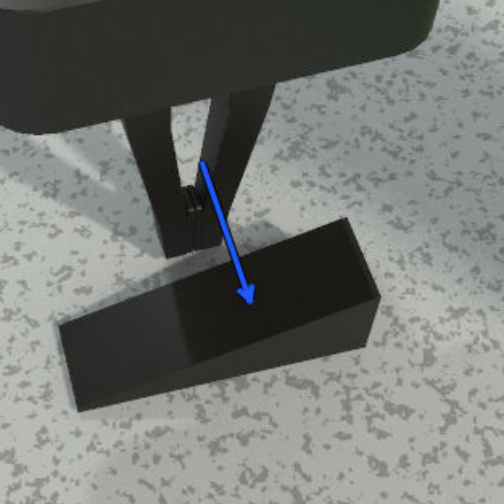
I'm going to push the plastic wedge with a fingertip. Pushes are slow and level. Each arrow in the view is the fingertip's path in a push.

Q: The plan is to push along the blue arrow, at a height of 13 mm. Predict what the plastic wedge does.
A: It slides along with almost no turn.
